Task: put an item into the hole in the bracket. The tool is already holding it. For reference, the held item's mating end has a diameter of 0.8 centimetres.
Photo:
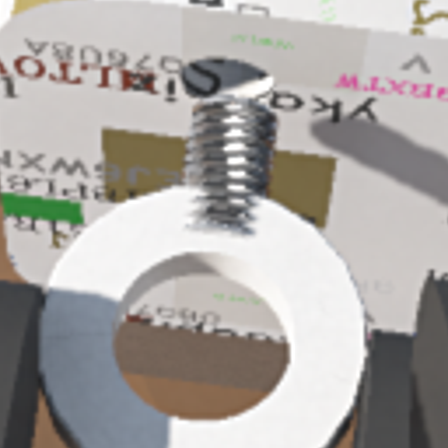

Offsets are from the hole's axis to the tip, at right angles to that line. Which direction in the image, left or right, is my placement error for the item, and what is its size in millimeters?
Right, 1.2 mm

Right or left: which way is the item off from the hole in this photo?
It's off to the right.
